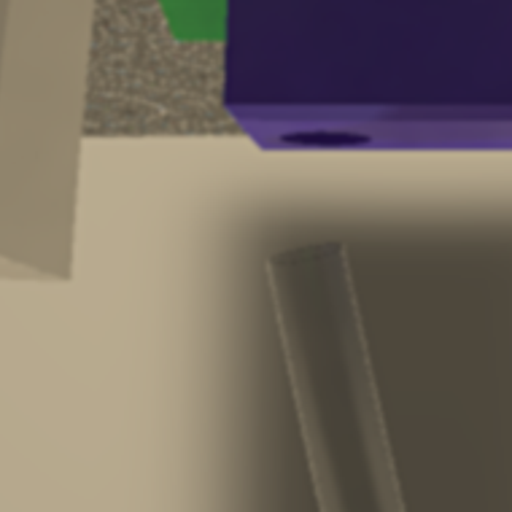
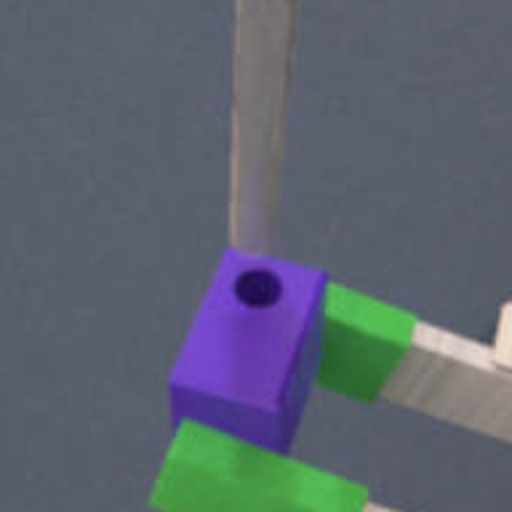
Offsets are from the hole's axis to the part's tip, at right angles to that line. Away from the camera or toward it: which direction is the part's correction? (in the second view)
Toward the camera.
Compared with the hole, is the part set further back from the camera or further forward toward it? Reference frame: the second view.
Further back
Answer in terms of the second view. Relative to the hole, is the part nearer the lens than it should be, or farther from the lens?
Farther
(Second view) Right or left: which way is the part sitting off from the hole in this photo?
left
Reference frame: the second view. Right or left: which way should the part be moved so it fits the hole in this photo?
right
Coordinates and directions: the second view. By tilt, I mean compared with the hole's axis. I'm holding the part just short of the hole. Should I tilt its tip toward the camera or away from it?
Toward the camera.
